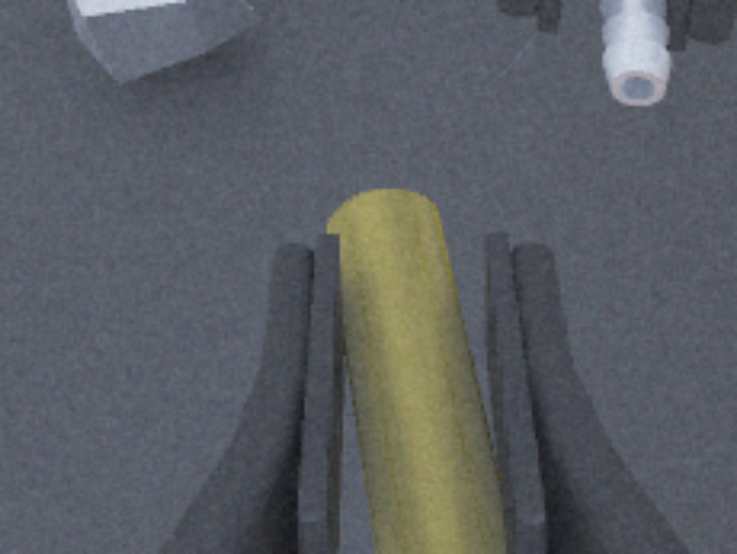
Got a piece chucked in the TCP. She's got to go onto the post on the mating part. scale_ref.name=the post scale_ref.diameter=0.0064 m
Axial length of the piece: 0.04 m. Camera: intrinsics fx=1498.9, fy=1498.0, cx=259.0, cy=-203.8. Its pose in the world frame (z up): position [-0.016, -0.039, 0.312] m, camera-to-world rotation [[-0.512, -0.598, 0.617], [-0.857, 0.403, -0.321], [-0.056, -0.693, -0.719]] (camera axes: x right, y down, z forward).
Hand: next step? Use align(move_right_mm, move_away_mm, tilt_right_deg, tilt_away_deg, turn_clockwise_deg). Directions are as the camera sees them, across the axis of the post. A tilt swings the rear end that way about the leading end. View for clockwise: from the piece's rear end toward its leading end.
align(24.2, -20.5, -15, 1, 0)

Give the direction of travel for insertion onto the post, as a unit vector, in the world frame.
[0.76, -0.63, -0.14]

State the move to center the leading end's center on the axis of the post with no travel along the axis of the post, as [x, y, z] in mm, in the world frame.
[-12.6, -19.9, 21.3]
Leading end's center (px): (382, 223)
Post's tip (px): (637, 88)
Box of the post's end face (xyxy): [610, 70, 665, 106]
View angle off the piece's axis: 53°
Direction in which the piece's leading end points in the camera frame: [-0.09, -0.59, 0.80]
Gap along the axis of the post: 3 mm
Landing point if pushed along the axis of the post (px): (384, 202)
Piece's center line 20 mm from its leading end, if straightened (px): (362, 403)
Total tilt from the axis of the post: 15°
